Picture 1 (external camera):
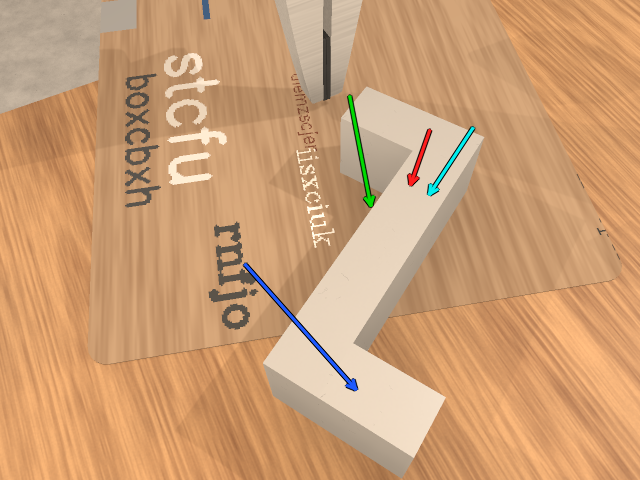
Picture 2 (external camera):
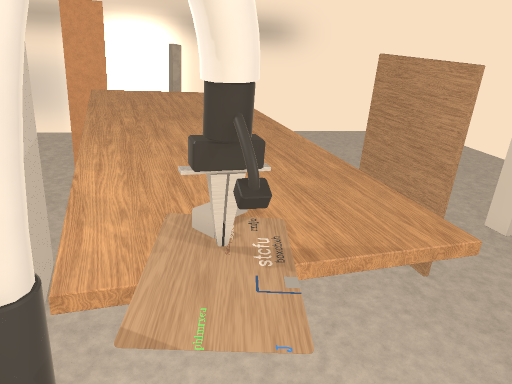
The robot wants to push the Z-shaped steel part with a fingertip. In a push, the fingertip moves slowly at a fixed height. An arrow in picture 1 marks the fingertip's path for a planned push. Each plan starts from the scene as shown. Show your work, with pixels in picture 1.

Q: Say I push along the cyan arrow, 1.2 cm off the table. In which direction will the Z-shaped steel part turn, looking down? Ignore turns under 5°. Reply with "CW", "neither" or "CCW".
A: Center of mass: [382, 262]
Path: [472, 128] to [429, 193]
The line of the push goes through the center of mass.
That leaves almost no lever to turn it.
Answer: neither

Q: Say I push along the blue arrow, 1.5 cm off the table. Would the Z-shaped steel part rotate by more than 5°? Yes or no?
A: Center of mass: [382, 262]
Path: [245, 264] to [355, 388]
Looking along the push, its line passes 3.8 cm right of the center of mass.
Pushing on the right turns it counterclockwise.
Answer: Yes
